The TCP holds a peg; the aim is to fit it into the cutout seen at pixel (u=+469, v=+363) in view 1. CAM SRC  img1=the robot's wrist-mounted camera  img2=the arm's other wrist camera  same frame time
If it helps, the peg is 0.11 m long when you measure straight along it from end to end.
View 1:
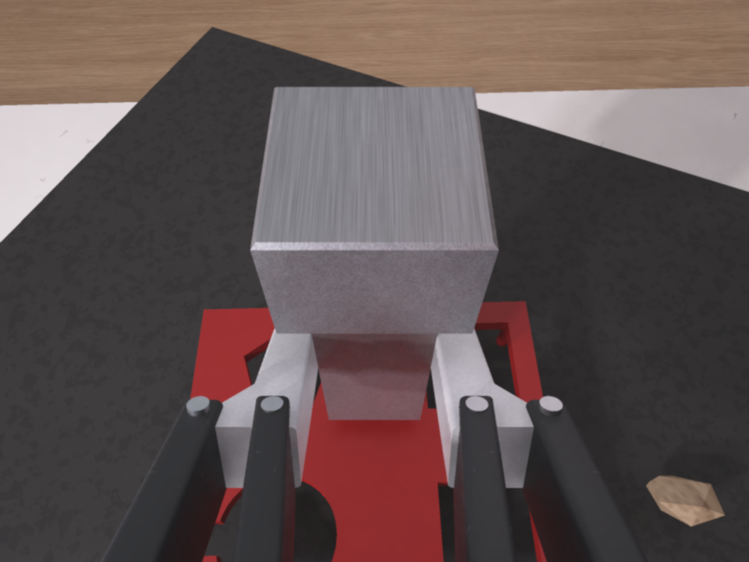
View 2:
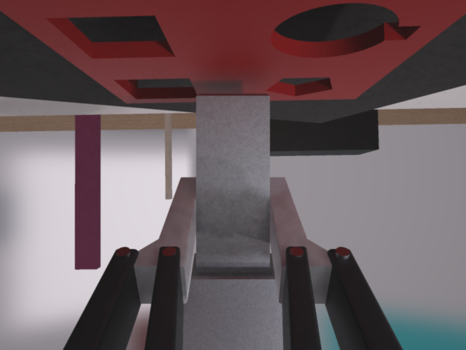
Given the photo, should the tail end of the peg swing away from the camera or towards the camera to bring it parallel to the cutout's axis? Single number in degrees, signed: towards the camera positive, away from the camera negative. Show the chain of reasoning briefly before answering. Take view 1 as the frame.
If it were straight, the peg would be seen about 21° from end-on
It's seen about 23° from end-on
Its tail end leans 23 - 21 = 2° away from the camera, so its leading end points towards the camera
Answer: 2
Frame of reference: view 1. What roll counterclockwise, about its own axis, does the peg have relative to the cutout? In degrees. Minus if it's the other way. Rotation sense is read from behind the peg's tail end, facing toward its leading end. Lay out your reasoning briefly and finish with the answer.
Across its leading end, its midline runs from (334, 378) to (414, 378)
Matched to the cutout, that would run from (334, 379) to (414, 377)
So it's rolled about 1° clockwise
Answer: -1
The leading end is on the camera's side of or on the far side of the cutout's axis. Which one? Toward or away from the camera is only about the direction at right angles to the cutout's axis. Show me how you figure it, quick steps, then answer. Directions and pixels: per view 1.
View 1: leading end at (374, 378), cutout at (469, 363)
View 2: leading end at (232, 100), cutout at (160, 89)
Let g be the gap along the axis, d the offset away from view 1's camera, and s the offset to the right in view 1
s ≈ -33.8 mm
In view 1 it looks -16.7 mm out along the axis: 0.41 g + 0.9 d + 0.17 s = -16.7
In view 2 it looks 3.6 mm out along the axis: 0.96 g + 0.27 d = 3.6
Solving: g = 8.2 mm, d = -15.9 mm
Answer: camera's side
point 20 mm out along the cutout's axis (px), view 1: (477, 341)
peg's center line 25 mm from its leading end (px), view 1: (374, 348)
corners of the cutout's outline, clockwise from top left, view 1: (421, 324), (508, 322), (521, 406), (427, 408)
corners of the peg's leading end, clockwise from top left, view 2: (199, 93), (266, 93), (261, 106), (204, 106)
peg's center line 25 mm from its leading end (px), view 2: (232, 153)
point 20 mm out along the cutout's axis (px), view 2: (160, 129)
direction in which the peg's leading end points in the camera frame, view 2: [0.00, -1.00, 0.00]
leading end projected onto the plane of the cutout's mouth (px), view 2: (232, 83)
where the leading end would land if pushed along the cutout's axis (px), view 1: (374, 386)
